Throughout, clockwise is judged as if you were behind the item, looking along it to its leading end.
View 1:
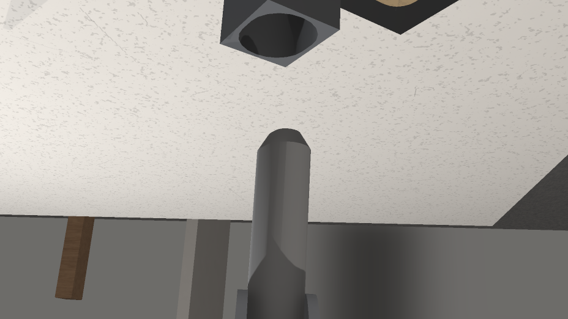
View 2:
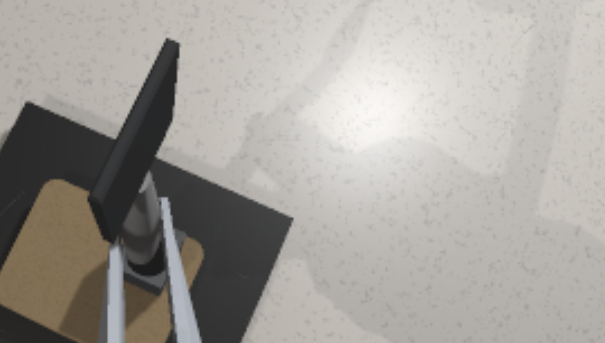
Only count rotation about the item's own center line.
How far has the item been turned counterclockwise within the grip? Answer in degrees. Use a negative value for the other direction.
-28
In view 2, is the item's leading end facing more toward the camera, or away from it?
away
